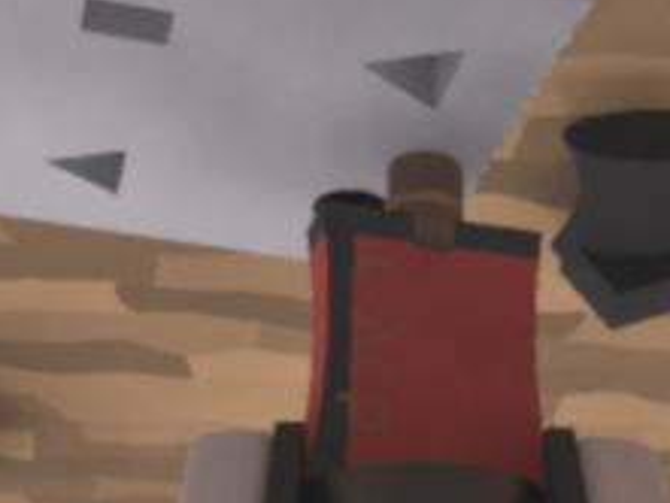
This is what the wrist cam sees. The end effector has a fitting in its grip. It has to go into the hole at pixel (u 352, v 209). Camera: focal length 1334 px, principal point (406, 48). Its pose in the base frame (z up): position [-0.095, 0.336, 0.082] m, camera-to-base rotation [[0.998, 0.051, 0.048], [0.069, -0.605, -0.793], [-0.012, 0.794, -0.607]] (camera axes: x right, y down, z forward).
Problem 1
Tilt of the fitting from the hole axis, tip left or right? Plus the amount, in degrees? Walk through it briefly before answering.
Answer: Tip at (424, 168)
20 mm back along its center line: (423, 401)
If it were straight, that would be at (424, 396)
The difference has a component of 0.1 px right
At about 13.34 px/mm, that's 0.1 / 13.34 = 0.0 mm
Its rear end leans asin(0.0 / 20) = 0° that way
Answer: 0°
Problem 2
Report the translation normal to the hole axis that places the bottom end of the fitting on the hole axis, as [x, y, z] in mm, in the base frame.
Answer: [-5.8, -7.8, 0.0]
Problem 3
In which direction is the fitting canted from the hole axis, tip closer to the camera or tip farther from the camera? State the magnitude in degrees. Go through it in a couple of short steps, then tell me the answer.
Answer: If it were straight, the fitting would be seen about 58° from end-on
It's seen about 61° from end-on
Its rear end leans 61 - 58 = 3° farther from the camera, so its tip points closer to the camera
Answer: 3° closer
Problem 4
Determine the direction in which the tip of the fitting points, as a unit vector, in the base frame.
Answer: [0.00, 0.05, -1.00]
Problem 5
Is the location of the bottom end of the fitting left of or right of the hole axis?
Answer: right
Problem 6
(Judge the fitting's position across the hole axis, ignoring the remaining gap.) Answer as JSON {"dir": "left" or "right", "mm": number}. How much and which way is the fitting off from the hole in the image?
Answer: {"dir": "right", "mm": 6.2}
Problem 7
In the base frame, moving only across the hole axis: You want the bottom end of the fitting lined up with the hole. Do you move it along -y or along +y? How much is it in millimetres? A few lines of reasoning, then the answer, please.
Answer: Move right ≈ -6.2 mm, along [1.00, 0.05, 0.00]
Move farther from the camera ≈ 7.5 mm, along [0.05, -1.00, 0.00]
y: -6.2 × 0.05 + 7.5 × -1.0 = -7.8 mm
Answer: 7.8 mm -y
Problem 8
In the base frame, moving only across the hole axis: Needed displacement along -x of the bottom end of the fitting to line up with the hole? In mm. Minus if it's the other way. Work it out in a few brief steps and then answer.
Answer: Move right ≈ -6.2 mm, along [1.00, 0.05, 0.00]
Move farther from the camera ≈ 7.5 mm, along [0.05, -1.00, 0.00]
x: -6.2 × 1.0 + 7.5 × 0.05 = -5.8 mm
Answer: 5.8
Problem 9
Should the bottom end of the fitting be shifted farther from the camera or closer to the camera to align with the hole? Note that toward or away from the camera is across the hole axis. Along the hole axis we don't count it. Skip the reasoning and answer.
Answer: farther
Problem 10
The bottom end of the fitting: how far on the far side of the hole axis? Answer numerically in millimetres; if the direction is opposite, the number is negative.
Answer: -7.5
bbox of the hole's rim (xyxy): [314, 189, 389, 228]
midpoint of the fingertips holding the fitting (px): (422, 464)
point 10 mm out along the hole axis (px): (347, 313)
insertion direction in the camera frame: [0.01, -0.79, 0.61]
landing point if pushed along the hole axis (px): (424, 165)
